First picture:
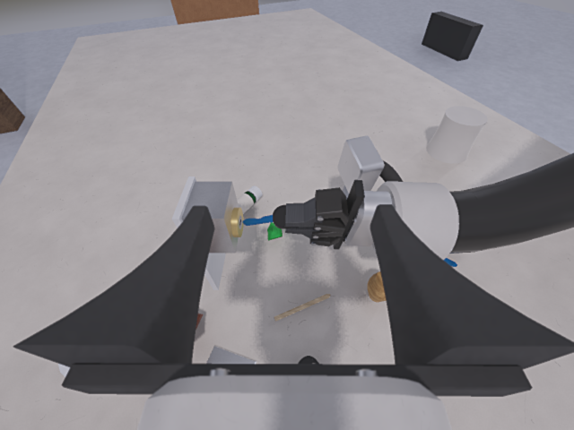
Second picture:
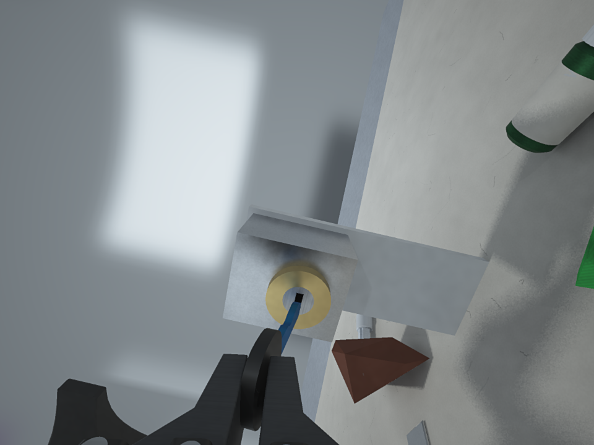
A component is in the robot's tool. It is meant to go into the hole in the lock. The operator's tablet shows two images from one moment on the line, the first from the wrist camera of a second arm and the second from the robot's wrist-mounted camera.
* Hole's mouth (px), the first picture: [240, 222]
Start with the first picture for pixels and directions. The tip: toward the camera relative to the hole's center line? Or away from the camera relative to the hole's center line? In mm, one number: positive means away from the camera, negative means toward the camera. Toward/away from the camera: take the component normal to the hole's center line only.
0
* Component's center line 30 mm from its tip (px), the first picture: [276, 217]
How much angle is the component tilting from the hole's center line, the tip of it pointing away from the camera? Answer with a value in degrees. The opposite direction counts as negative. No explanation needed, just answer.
+8.6
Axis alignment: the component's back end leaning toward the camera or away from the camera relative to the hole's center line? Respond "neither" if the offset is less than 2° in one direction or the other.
Toward
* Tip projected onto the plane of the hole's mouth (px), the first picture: [240, 222]
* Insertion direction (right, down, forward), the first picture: [-1.00, 0.00, 0.03]
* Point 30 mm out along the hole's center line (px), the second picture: [293, 357]
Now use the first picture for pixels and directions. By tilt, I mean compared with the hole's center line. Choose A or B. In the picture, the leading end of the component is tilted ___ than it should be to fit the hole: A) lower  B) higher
A
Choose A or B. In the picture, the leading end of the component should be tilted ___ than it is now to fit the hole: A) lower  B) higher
B
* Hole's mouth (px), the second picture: [298, 301]
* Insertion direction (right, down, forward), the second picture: [0.04, -0.28, 0.96]
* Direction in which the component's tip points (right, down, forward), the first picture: [-0.97, 0.14, 0.18]
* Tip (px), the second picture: [297, 304]
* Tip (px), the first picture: [243, 222]
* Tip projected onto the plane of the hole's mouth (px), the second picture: [297, 301]
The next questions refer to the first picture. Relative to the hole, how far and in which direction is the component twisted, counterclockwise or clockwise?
It's twisted 9.5° counterclockwise.
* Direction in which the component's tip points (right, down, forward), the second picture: [0.23, -0.22, 0.95]
